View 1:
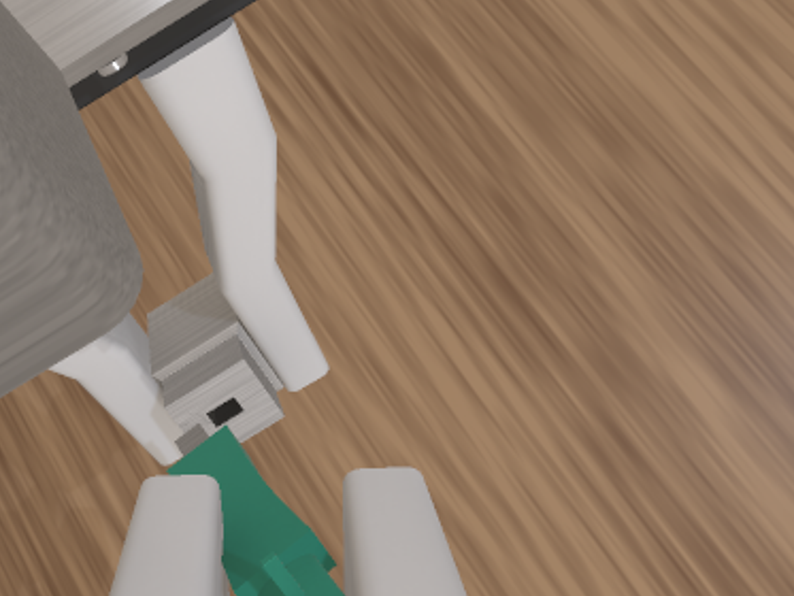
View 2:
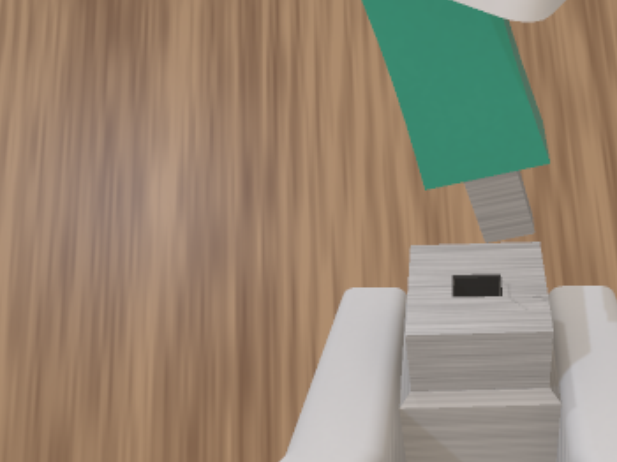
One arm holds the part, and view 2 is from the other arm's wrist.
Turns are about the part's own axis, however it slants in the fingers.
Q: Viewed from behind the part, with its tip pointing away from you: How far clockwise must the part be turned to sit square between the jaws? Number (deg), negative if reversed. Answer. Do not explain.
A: 29.8
